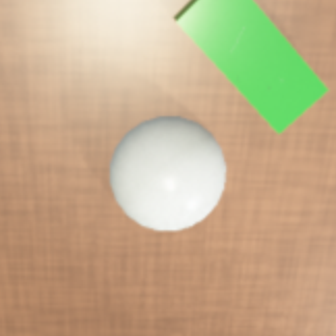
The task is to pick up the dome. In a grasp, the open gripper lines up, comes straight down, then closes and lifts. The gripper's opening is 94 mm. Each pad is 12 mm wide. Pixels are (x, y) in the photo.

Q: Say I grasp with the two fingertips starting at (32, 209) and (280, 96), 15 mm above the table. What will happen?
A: It slips out of the fingers as they lift.
